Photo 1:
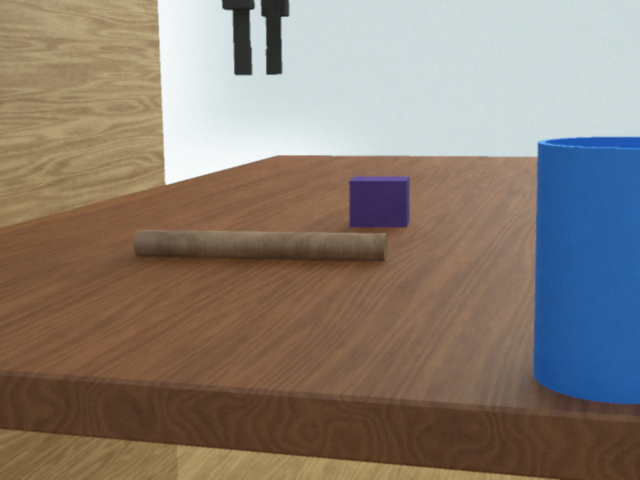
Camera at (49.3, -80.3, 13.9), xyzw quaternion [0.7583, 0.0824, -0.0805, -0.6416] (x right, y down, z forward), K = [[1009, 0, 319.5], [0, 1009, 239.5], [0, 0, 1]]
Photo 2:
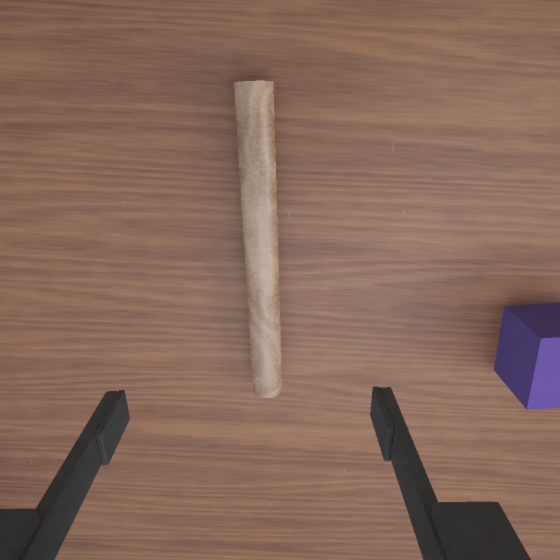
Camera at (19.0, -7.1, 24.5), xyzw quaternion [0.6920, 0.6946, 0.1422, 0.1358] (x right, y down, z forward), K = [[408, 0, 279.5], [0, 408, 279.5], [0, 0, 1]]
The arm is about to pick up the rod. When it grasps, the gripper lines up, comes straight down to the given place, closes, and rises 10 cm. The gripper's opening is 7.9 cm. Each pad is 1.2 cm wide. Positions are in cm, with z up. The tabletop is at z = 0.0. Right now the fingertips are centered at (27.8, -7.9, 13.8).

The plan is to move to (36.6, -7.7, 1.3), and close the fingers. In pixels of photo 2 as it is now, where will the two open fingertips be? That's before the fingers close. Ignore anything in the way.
(209, 387) and (323, 385)

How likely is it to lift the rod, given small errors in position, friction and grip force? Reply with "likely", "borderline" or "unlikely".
borderline
